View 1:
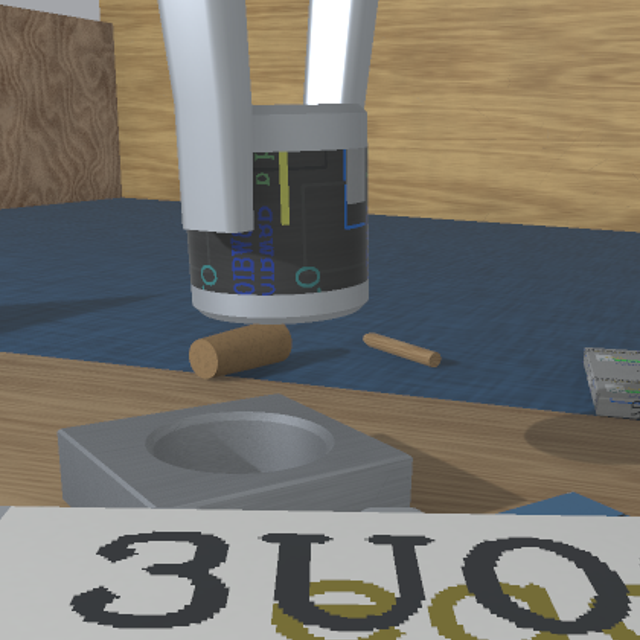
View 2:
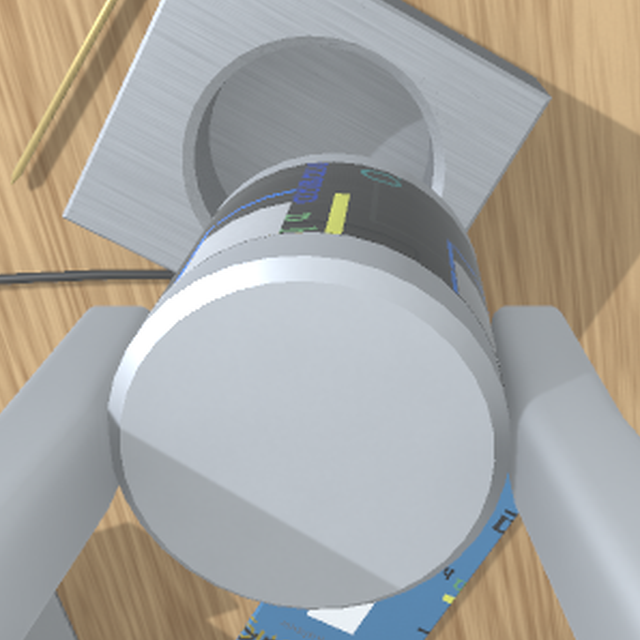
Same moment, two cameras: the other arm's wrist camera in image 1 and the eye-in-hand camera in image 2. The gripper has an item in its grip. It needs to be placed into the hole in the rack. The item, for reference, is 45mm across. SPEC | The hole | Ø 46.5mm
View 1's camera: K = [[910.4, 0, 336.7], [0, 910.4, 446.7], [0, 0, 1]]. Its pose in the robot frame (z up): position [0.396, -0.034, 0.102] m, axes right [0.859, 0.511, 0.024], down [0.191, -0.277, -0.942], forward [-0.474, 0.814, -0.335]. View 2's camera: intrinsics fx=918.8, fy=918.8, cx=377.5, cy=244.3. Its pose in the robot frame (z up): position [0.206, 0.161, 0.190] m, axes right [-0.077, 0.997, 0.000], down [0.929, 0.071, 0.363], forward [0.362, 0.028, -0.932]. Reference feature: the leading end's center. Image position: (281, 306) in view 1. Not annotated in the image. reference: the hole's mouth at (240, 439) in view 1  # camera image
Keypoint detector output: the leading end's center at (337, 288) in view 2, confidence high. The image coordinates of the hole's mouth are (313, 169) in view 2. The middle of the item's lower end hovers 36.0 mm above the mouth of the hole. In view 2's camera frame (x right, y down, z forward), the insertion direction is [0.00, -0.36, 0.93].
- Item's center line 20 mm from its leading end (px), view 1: (278, 227)
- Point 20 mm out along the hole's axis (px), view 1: (239, 367)
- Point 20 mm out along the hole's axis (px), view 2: (306, 202)
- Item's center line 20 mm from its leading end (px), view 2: (327, 342)
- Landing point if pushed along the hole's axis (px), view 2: (345, 213)
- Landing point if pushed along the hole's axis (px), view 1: (280, 438)

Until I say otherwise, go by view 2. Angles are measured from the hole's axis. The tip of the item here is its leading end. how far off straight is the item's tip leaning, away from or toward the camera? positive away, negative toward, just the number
+2°

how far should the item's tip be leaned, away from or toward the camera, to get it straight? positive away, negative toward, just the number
-2°

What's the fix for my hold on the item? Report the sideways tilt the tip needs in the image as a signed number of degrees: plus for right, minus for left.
-2°

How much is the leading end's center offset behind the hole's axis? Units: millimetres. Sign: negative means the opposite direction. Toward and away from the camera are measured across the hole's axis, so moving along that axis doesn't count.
7.8
